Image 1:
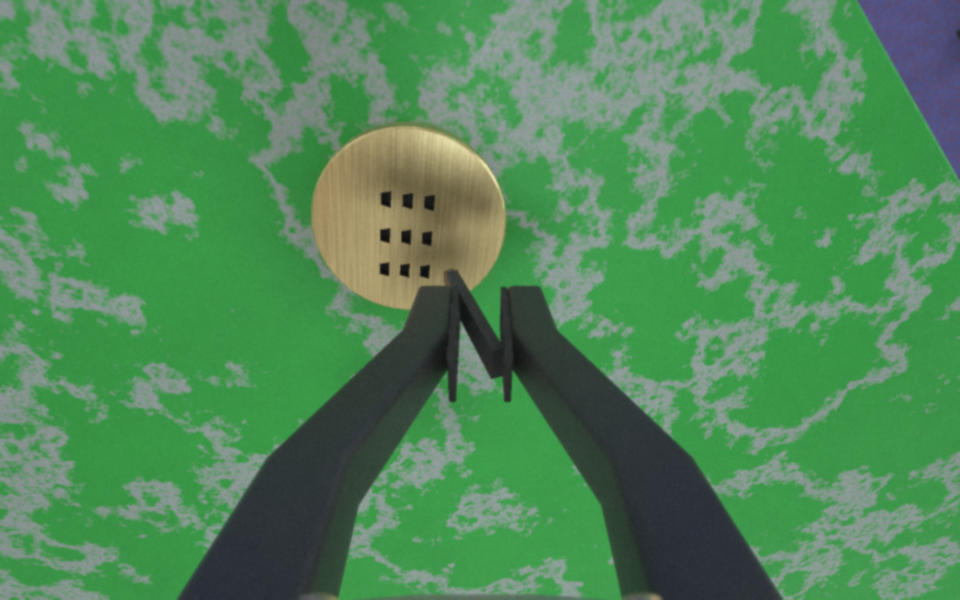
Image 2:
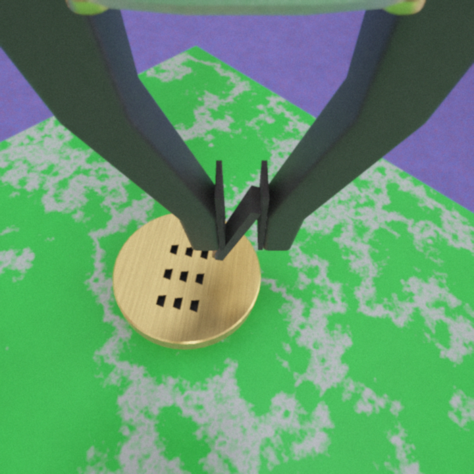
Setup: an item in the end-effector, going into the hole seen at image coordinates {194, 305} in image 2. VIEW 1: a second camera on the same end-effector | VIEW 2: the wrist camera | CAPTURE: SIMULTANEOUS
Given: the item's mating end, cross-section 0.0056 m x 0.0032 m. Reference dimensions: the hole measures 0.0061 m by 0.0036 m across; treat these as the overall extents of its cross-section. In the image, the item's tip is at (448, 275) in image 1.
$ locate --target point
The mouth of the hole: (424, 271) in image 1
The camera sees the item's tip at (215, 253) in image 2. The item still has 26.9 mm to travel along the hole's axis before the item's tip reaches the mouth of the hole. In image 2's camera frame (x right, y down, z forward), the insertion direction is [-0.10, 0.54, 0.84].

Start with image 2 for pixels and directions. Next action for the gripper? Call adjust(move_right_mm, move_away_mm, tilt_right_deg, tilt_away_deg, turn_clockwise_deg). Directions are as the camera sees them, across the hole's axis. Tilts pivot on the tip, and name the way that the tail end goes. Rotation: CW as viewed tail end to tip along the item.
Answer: adjust(-8.3, -11.2, -14, 6, 7)

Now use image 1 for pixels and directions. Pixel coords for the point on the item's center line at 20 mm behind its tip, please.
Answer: (468, 312)

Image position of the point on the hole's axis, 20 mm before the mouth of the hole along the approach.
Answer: (424, 297)

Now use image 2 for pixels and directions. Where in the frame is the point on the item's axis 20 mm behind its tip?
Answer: (232, 231)

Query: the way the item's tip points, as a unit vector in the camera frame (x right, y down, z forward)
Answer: [-0.34, 0.42, 0.84]

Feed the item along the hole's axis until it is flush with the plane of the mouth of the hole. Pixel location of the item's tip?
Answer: (213, 282)

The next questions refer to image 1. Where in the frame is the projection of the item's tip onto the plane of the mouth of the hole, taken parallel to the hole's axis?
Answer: (445, 242)
